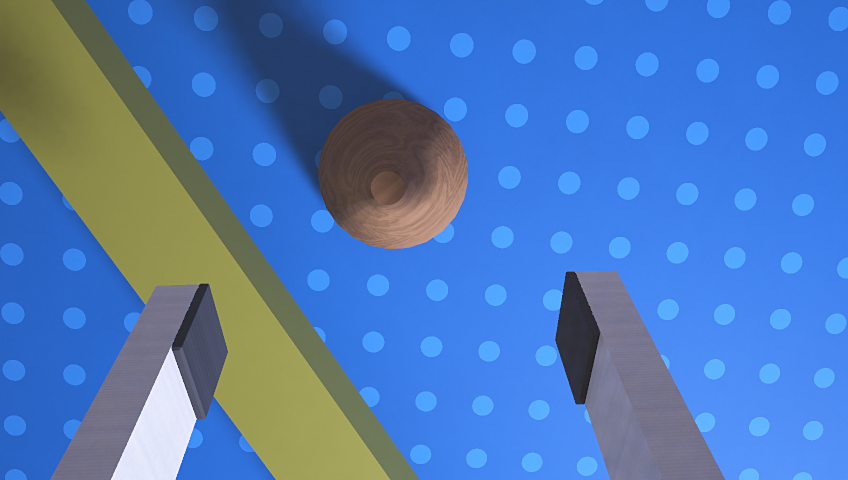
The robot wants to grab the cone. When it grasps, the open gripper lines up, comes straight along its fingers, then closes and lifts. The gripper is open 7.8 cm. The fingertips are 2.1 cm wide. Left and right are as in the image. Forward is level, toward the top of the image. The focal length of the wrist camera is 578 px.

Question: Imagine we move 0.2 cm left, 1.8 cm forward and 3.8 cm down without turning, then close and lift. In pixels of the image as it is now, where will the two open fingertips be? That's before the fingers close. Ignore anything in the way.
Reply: (250, 220) and (520, 212)

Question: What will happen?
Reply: It's held firmly, and lifts cleanly.

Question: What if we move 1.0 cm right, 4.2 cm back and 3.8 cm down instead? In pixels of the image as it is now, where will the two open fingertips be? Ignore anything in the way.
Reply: (299, 413) and (553, 403)

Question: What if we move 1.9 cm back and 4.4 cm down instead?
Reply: (268, 335) and (520, 326)

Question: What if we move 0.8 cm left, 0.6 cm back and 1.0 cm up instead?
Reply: (166, 359) and (533, 346)

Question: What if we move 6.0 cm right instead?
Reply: (480, 315) and (811, 304)

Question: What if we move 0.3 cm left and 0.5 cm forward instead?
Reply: (207, 296) and (549, 284)

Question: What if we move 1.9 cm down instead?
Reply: (243, 294) and (540, 284)

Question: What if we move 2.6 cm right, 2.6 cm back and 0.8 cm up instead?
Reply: (334, 442) and (680, 428)
